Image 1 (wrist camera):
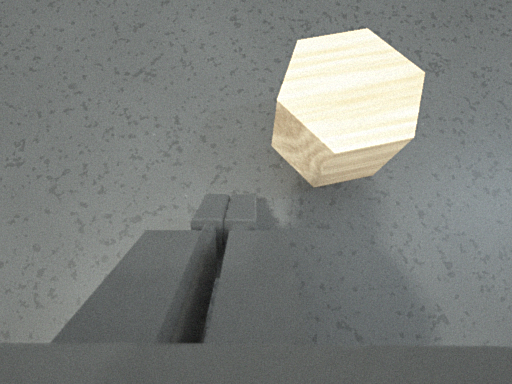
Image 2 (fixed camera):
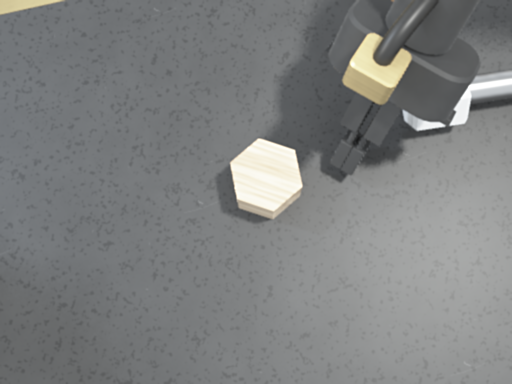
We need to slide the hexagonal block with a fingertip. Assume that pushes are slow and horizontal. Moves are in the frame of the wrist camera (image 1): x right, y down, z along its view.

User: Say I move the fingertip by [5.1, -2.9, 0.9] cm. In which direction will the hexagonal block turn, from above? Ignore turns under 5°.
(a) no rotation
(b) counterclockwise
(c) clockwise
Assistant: b

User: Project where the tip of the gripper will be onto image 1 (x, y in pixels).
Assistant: [346, 153]

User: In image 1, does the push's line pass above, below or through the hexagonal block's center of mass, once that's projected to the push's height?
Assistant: Below it
